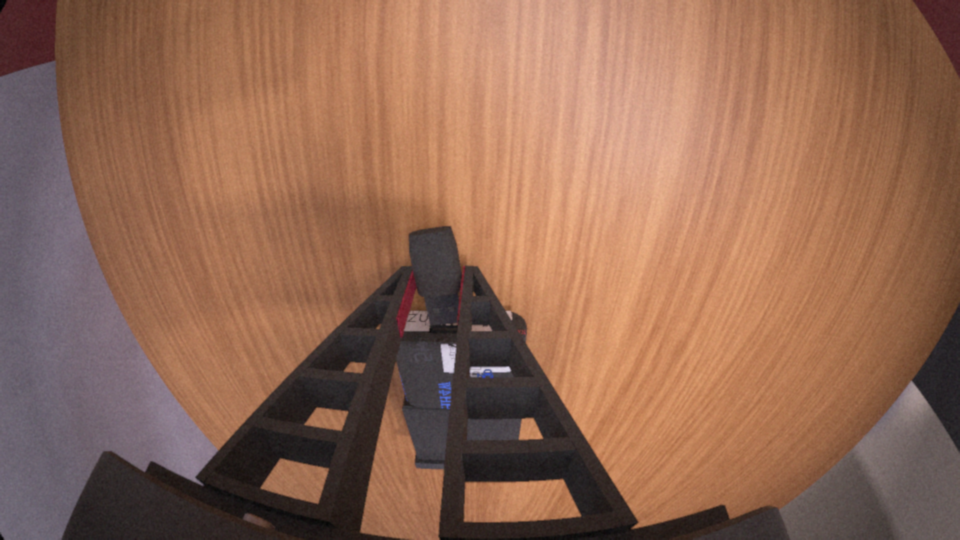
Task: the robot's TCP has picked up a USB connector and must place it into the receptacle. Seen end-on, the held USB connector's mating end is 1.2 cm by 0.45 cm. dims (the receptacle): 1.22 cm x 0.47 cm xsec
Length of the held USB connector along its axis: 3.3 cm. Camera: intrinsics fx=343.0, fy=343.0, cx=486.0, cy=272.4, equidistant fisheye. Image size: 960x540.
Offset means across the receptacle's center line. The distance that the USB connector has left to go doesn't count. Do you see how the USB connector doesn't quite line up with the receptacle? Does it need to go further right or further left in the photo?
It needs to go further left.
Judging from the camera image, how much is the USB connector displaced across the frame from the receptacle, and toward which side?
1 mm toward the right
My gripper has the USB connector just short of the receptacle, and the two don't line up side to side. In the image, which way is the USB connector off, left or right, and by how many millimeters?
Right, 1 mm
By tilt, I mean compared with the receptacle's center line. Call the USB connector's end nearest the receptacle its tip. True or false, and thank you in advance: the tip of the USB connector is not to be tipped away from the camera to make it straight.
False
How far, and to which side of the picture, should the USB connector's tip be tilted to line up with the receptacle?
6° to the left
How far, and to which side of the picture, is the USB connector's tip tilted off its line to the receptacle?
6° to the right
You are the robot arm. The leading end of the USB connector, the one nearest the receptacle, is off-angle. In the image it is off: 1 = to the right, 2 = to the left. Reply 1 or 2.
1
